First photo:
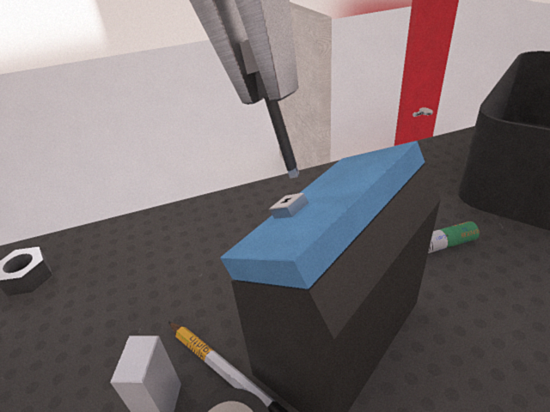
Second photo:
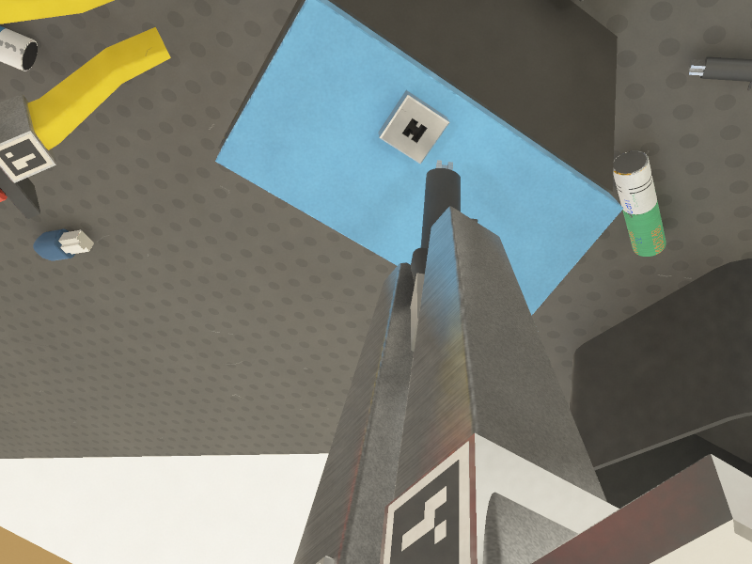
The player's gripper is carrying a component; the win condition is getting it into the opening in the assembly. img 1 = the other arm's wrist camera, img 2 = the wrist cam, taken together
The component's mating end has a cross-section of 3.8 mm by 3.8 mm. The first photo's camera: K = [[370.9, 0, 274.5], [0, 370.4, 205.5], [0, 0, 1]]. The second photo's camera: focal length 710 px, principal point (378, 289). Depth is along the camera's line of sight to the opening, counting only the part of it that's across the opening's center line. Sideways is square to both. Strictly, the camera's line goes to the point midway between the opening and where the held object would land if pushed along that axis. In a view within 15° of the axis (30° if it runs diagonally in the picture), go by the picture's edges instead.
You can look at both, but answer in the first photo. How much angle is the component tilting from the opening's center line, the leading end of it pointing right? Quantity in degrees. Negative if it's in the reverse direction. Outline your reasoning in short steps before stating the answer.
Leading end at (294, 175)
30 mm back along its center line: (275, 114)
If it were straight, that would be at (266, 116)
The difference has a component of 9.1 px right
At about 2.29 px/mm, that's 9.1 / 2.29 = 4.0 mm
Its rear end leans asin(4.0 / 30) = 8° that way, so its leading end points left
Answer: -8
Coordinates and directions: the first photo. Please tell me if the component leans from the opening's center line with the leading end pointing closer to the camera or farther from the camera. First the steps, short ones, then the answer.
If it were straight, the component would be seen about 77° from end-on
It's seen about 67° from end-on
Its rear end leans 77 - 67 = 10° closer to the camera, so its leading end points farther from the camera
Answer: Farther
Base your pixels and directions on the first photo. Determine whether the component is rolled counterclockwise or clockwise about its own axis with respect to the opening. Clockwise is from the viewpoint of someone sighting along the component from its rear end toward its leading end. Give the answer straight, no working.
Counterclockwise
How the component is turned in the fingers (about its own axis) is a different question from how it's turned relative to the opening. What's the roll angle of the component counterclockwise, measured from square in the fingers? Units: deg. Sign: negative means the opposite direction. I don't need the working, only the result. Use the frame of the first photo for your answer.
26
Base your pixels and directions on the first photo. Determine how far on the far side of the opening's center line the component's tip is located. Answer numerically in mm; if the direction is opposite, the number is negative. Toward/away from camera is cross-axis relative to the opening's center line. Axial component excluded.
4.3
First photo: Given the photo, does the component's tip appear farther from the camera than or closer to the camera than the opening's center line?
Farther
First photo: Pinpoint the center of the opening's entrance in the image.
(286, 200)
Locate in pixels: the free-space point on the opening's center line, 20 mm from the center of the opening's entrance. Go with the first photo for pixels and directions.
(267, 162)
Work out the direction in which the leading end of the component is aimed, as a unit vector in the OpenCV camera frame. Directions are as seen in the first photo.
[0.30, 0.85, 0.45]
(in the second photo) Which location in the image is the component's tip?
(443, 167)
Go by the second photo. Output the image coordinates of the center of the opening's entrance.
(414, 130)
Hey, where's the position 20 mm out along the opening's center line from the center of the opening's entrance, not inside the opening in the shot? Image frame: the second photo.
(423, 155)
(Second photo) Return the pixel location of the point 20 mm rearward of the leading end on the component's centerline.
(442, 211)
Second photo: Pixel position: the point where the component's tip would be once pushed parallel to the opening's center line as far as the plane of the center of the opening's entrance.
(439, 157)
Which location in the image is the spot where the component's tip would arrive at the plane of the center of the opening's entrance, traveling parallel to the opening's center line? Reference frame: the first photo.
(301, 190)
